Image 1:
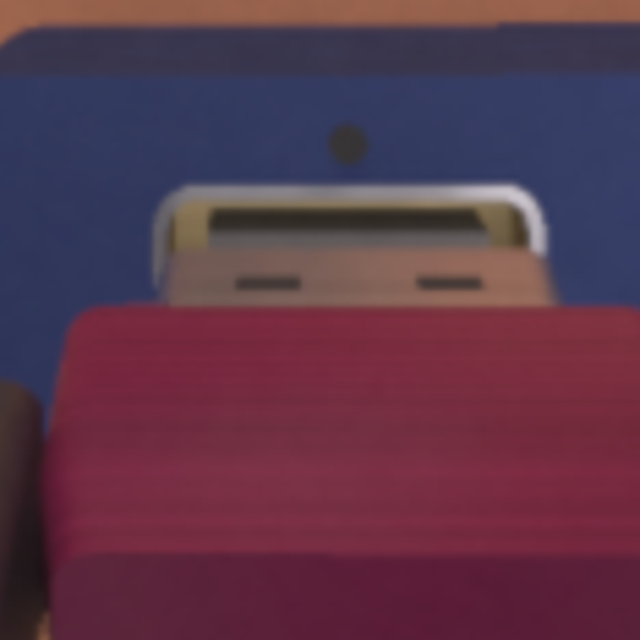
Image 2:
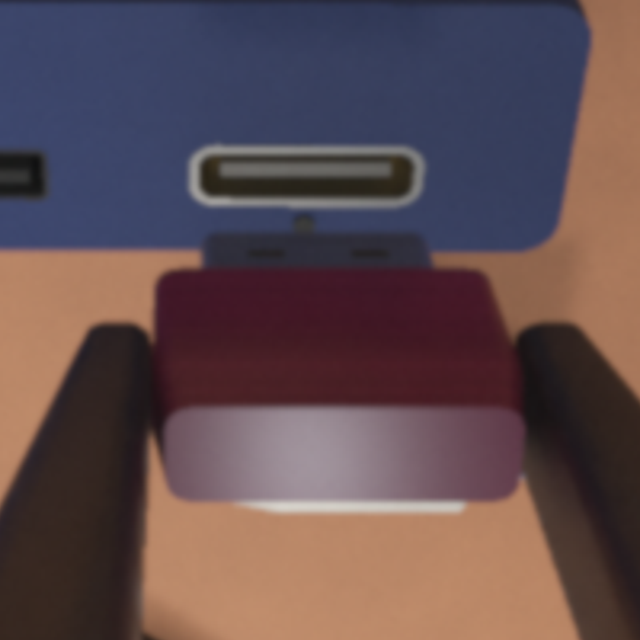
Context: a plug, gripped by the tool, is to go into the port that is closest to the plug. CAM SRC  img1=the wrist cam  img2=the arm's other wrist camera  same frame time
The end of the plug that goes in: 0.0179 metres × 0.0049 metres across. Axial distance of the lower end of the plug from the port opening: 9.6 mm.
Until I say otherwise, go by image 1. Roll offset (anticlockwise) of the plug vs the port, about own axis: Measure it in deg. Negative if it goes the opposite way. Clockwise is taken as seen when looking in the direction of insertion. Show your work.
Across its leading end, its midline runs from [160, 294] to [552, 294]
Matched to the port, that would run from [160, 294] to [552, 294]
So it's rolled about 0°
=> 0
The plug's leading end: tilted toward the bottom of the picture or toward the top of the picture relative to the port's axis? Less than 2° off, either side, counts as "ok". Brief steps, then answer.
Leading end at [356, 294]
20 mm back along its center line: [375, 559]
If it were straight, that would be at [380, 421]
The difference has a component of 144.5 px toward the bottom of the picture
At about 27.48 px/mm, that's 144.5 / 27.48 = 5.3 mm
Its back end leans asin(5.3 / 20) = 15° that way, so its leading end points toward the top of the picture
=> Up
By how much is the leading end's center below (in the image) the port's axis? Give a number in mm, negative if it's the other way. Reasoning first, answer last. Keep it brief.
Leading end at [356, 294], port at [348, 250]
Gap along the axis ≈ 9.6 mm
Pushed straight in, it lands at [347, 251]
Its miss has a component of 1.4 px toward the bottom of the picture
Scale that way ≈ 19.78 px/mm
Offset = 1.4 / 19.78 = 0.1 mm
=> +0.1
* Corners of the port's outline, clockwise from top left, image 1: [167, 199], [529, 198], [529, 300], [168, 301]
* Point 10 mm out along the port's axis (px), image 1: [357, 295]
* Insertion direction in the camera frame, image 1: [0.01, -0.03, 1.00]
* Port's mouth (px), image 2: [306, 176]
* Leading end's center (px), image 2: [313, 258]
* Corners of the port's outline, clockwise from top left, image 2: [198, 152], [416, 153], [412, 199], [198, 198]
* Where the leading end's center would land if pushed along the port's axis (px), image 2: [306, 175]
